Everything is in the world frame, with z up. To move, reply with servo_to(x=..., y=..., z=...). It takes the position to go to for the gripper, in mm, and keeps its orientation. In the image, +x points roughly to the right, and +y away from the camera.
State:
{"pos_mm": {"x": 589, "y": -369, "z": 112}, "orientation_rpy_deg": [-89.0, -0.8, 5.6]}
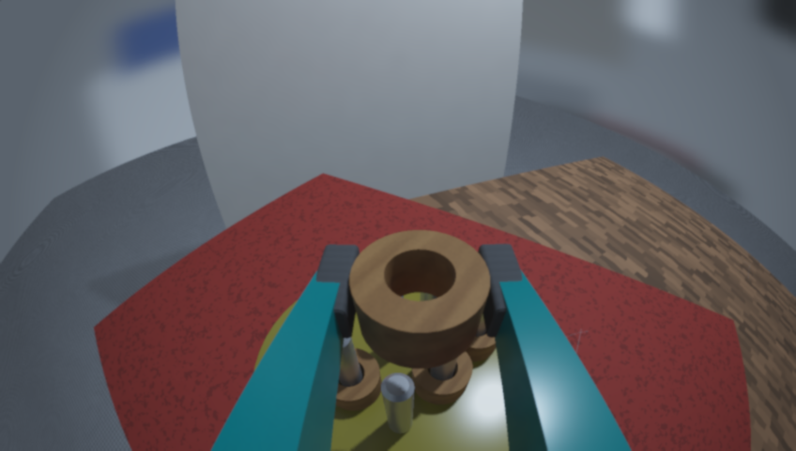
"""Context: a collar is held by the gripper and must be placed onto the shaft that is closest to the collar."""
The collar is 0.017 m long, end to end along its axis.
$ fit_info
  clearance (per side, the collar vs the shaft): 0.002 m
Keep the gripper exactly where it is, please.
servo_to(x=589, y=-369, z=112)
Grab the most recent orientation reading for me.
[-89.0, -0.8, 5.6]
